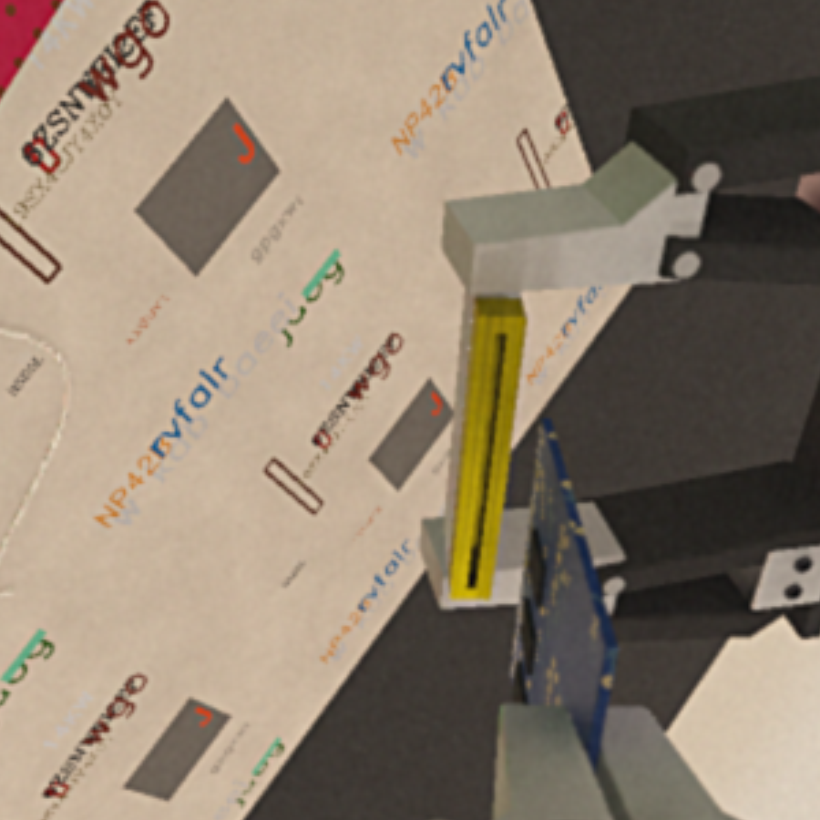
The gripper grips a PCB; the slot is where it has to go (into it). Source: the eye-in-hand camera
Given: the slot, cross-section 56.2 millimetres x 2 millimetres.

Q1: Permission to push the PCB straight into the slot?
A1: Not yet. Tilt the PCB's back end 8° away from the camera, pivoting on its leading end. Move the PCB 5 mm left and 16 mm toward the camera. Then guide it straight in.
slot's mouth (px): [484, 472]
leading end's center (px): [528, 555]
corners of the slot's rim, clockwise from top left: [494, 335], [506, 335], [476, 587], [466, 587]
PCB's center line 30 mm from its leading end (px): [550, 661]
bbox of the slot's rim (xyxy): [466, 335, 506, 587]
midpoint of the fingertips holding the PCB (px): [569, 769]
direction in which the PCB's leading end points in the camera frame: [0.02, -0.48, 0.88]
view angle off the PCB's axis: 34°
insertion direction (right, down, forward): [0.00, -0.59, 0.81]
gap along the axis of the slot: 6 mm
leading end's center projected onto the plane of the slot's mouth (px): [525, 535]
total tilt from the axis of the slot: 8°
